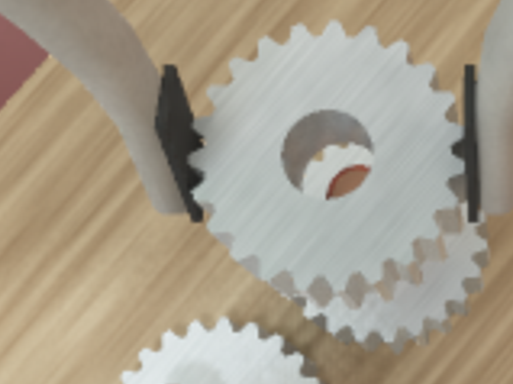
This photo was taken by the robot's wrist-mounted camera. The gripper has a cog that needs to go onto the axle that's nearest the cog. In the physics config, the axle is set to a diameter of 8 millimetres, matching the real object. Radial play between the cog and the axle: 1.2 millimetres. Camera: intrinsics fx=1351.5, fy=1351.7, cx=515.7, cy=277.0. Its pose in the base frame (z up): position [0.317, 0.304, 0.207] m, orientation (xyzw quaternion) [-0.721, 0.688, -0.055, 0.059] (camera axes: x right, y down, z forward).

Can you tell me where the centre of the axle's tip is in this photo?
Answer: (357, 194)
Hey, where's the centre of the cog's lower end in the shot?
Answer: (344, 184)
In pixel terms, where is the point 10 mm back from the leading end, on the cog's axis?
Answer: (333, 164)
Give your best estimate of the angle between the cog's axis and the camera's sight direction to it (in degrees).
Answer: 15
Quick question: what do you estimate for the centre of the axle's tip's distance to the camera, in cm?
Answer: 16.9 cm
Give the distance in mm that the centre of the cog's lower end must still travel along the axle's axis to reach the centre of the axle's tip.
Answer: Hard to tell when looking along the axis: probably 0 to 10 mm. A look from the side would help.
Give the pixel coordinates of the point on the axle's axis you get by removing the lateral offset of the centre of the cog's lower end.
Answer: (354, 189)
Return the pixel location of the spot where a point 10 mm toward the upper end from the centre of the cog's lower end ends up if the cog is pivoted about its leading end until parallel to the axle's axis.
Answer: (333, 164)
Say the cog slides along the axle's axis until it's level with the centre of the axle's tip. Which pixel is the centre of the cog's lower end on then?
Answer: (347, 189)
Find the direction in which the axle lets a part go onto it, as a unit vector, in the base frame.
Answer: [0.00, 0.00, -1.00]
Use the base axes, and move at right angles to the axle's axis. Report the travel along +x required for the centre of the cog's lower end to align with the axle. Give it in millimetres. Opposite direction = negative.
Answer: -0.6
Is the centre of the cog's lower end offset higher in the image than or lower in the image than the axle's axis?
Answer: higher
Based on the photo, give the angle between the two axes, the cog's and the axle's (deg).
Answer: 0
